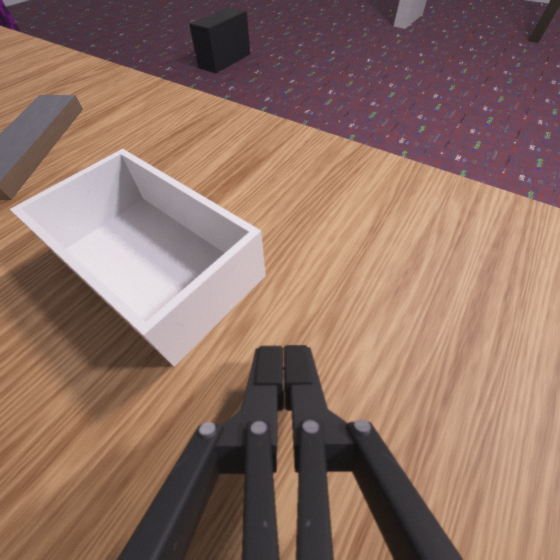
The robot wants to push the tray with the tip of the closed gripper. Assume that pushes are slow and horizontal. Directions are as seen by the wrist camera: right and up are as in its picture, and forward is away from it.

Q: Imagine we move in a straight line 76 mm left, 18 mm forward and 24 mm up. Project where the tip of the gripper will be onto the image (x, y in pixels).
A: (135, 301)

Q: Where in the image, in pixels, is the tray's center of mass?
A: (148, 249)

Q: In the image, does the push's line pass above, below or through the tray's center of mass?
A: Below it

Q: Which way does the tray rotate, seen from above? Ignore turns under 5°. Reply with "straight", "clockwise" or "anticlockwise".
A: clockwise
